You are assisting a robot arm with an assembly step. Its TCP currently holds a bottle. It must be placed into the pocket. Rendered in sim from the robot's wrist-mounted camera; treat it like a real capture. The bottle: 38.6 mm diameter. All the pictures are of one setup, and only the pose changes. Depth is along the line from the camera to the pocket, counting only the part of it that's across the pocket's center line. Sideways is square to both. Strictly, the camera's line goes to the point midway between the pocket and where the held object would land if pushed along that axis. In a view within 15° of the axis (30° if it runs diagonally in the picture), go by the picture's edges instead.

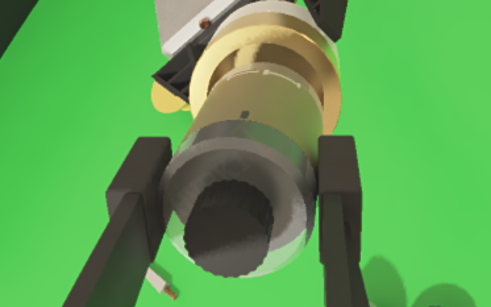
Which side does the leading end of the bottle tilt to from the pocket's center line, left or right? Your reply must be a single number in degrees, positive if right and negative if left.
+2.2
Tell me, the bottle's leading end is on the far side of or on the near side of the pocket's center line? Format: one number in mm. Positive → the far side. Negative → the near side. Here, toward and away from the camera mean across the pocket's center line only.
+2
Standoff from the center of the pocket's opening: 11 mm

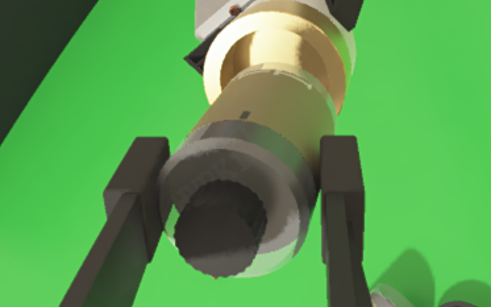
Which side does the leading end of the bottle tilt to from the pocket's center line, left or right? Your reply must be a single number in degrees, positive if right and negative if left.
0.0
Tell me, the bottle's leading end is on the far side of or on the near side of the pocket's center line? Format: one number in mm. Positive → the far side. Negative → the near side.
0
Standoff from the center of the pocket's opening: 24 mm

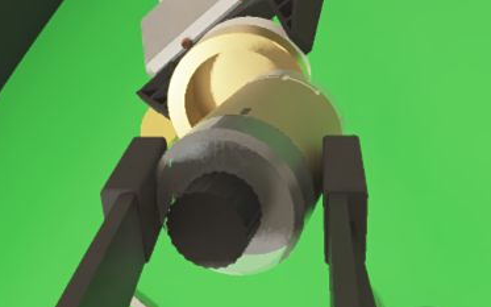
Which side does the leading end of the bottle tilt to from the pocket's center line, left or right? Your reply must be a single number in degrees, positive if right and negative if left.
+11.3
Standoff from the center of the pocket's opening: 24 mm
